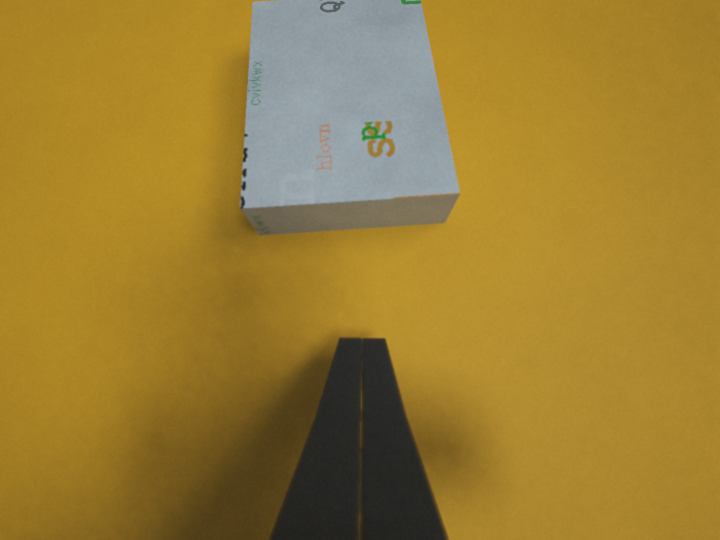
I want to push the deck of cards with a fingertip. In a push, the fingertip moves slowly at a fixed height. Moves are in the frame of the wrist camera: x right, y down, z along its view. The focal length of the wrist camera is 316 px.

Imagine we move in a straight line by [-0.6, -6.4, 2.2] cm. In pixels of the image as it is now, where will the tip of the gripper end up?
[346, 160]

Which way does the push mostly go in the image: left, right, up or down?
up

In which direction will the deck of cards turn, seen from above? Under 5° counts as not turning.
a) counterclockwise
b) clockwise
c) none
c
